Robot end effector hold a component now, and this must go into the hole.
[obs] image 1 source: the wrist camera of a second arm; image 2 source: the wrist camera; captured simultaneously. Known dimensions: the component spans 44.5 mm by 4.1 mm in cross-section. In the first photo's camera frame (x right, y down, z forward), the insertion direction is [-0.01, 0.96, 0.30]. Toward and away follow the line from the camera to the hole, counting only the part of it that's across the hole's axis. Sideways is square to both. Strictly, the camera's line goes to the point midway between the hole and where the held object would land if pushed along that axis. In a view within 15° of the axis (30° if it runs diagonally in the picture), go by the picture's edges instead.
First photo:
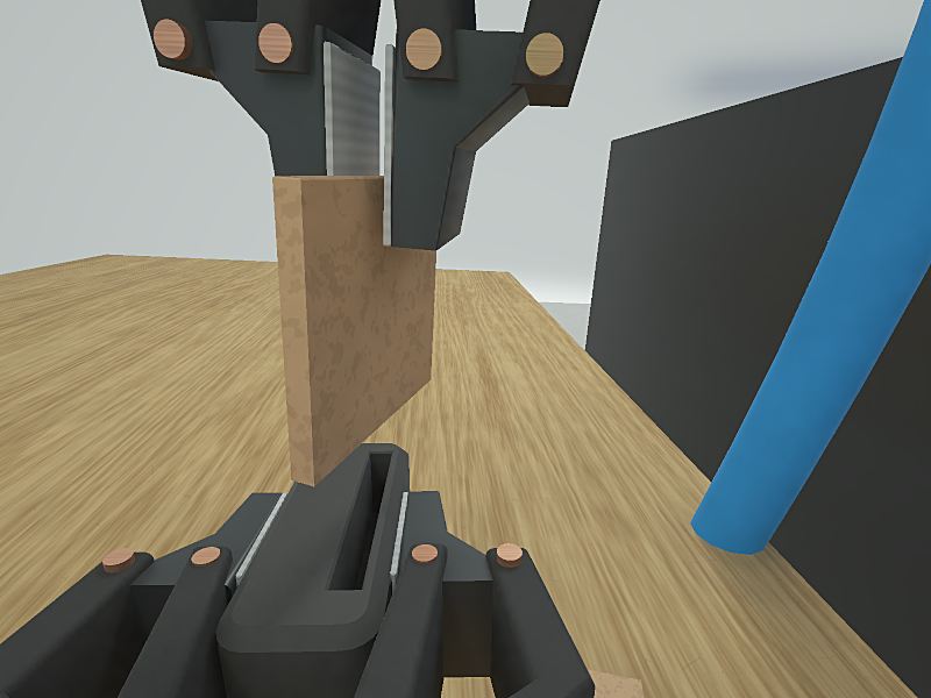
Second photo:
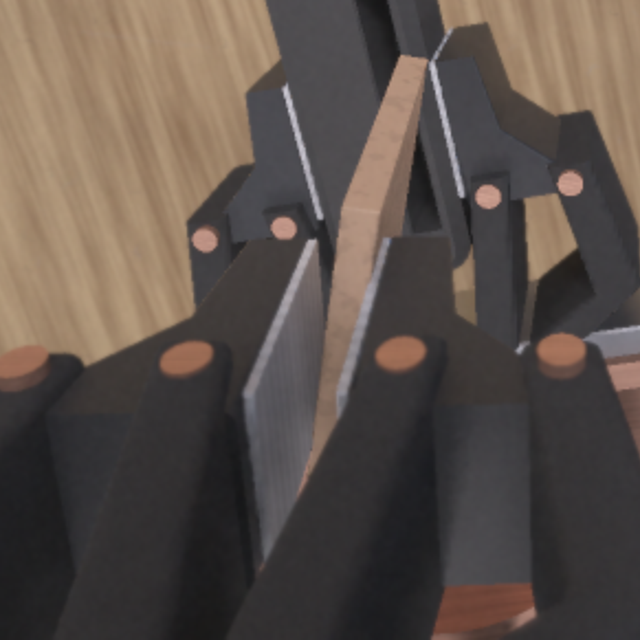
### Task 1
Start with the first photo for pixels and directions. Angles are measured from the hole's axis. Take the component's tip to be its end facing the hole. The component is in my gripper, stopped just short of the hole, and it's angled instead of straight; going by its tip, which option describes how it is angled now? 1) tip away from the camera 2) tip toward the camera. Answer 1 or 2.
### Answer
1
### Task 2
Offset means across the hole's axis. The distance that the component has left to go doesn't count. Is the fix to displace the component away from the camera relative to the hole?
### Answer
Yes
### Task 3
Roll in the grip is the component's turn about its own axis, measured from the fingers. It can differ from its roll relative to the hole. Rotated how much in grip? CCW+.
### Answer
-10°
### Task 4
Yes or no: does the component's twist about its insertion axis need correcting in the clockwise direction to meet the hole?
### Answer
No
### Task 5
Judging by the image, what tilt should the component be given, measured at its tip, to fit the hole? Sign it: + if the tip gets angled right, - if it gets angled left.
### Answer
3°
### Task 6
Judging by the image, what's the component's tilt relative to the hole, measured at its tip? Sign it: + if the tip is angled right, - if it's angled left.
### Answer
-3°
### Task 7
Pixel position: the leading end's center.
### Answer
(374, 420)
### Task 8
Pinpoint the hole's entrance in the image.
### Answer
(366, 505)
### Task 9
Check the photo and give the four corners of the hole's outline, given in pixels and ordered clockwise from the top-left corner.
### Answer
(369, 452), (392, 451), (361, 587), (327, 588)
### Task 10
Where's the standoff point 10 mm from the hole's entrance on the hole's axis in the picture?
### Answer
(364, 463)
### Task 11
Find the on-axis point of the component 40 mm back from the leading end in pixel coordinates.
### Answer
(375, 203)
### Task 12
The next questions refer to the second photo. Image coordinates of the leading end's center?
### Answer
(395, 186)
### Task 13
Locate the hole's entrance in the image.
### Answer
(399, 118)
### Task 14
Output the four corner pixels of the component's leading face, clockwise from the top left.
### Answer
(400, 54), (427, 58), (390, 307), (365, 304)
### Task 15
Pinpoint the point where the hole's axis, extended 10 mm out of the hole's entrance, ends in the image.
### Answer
(386, 141)
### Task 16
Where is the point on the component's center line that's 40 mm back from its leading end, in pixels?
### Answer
(344, 356)
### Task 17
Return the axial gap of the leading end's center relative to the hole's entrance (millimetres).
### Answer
21 mm
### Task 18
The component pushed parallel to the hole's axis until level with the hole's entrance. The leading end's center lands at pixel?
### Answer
(420, 132)
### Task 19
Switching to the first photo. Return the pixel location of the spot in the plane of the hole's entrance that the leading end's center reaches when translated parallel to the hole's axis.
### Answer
(379, 515)
